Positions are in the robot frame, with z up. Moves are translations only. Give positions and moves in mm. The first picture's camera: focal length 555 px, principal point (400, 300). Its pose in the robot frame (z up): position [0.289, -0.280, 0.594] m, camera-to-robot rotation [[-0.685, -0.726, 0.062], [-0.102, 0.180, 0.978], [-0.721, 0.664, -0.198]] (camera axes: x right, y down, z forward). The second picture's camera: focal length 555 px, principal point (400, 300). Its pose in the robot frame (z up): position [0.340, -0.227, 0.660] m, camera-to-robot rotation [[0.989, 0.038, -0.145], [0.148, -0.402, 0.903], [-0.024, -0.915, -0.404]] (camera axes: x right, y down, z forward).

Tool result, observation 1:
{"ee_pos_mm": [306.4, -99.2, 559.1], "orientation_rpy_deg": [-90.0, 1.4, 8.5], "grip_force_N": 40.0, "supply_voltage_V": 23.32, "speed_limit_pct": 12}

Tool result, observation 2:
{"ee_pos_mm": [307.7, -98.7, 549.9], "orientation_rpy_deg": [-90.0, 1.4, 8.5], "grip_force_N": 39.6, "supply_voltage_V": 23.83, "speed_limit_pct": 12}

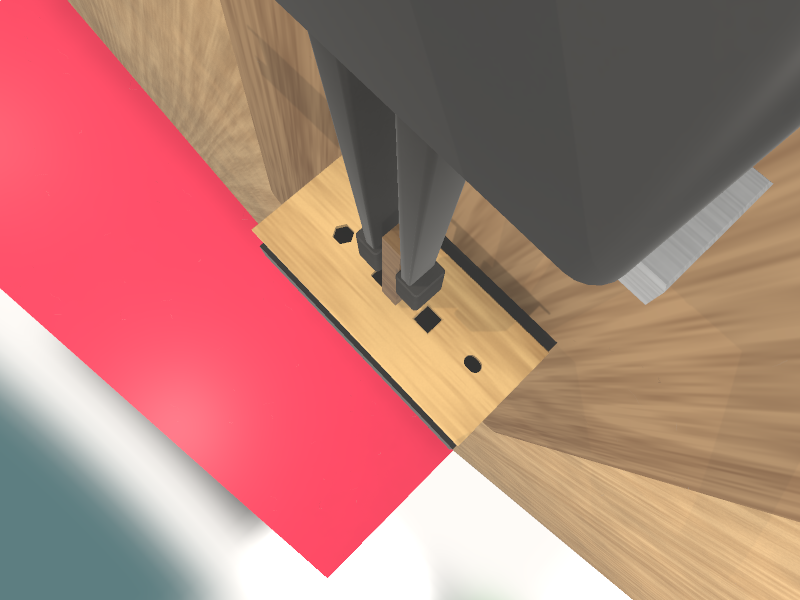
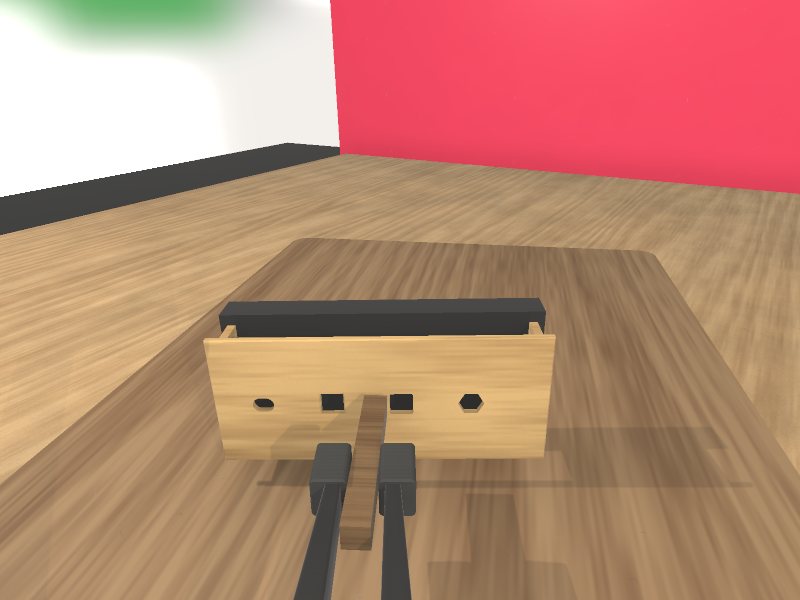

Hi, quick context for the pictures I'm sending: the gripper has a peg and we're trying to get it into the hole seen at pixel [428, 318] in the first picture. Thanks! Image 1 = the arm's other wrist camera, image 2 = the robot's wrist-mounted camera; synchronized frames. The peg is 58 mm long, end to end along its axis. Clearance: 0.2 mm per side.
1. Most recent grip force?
39.6 N
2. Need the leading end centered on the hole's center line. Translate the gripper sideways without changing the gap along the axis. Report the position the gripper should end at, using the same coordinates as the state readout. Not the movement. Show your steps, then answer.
Now at [307.7, -98.7, 549.9]
Move by [-15.5, -2.0, -2.2]
x: 307.7 - 15.5 = 292.2
y: -98.7 - 2.0 = -100.7
z: 549.9 - 2.2 = 547.7
Answer: [292.2, -100.7, 547.7]
